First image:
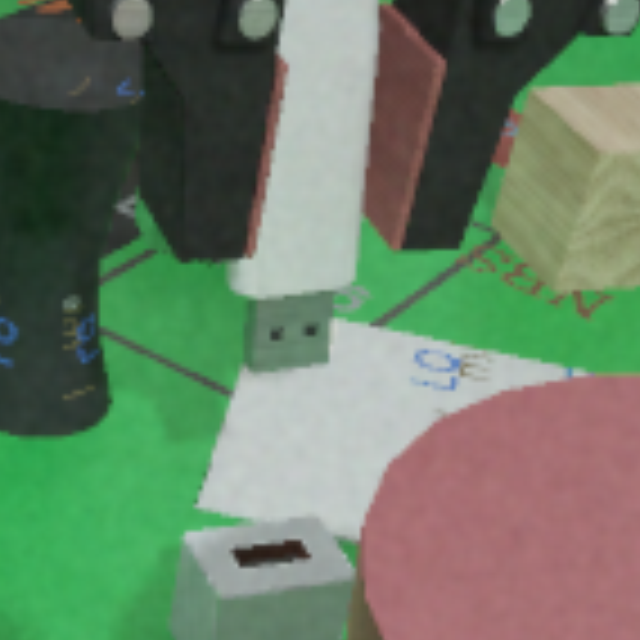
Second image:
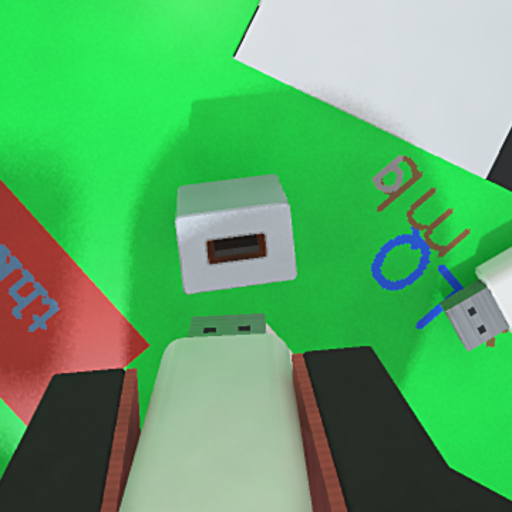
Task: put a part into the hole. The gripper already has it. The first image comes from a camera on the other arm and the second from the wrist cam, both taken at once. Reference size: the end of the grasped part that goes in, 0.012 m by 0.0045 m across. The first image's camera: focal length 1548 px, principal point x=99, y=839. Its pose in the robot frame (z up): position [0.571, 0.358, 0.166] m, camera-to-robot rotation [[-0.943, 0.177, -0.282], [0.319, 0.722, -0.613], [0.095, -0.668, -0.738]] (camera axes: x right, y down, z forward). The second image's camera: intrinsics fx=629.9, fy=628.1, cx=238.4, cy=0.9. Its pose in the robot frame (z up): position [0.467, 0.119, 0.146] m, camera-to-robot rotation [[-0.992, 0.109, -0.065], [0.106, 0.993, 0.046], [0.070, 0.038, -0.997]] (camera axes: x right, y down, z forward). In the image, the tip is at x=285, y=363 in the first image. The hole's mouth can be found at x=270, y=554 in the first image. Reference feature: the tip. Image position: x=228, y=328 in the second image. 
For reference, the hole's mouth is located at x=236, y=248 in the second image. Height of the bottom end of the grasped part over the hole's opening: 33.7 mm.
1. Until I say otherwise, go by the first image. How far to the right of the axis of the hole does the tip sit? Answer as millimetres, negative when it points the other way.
-3.9
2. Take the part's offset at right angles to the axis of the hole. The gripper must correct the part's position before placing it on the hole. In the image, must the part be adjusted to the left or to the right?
To the right
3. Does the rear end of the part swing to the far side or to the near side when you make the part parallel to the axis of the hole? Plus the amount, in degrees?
Near side, 4.8°
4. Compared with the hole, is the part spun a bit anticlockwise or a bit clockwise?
clockwise
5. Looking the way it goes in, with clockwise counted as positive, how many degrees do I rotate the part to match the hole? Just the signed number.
-3.3
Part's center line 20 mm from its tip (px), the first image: x=295, y=225
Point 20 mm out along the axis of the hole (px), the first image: x=293, y=448
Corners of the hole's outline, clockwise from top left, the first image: x=229, y=549, x=299, y=539, x=312, y=559, x=241, y=569
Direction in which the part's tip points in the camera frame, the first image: [0.01, 0.75, 0.67]
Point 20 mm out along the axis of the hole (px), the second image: x=243, y=295
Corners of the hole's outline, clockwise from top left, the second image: x=205, y=240, x=264, y=232, x=267, y=256, x=208, y=264
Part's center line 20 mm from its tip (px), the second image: x=224, y=394
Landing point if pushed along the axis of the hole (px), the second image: x=220, y=241
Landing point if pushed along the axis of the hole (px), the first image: x=247, y=549
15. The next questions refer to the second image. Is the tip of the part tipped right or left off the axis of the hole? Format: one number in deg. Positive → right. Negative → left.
3.7
